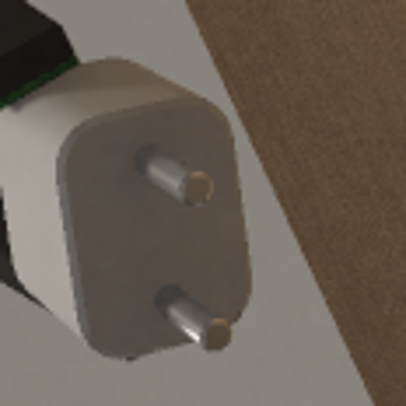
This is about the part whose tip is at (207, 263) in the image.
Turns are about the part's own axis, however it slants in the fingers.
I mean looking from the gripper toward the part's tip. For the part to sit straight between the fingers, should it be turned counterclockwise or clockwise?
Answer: clockwise
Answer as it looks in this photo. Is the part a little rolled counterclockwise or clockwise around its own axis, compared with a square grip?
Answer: clockwise
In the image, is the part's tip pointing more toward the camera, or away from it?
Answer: toward
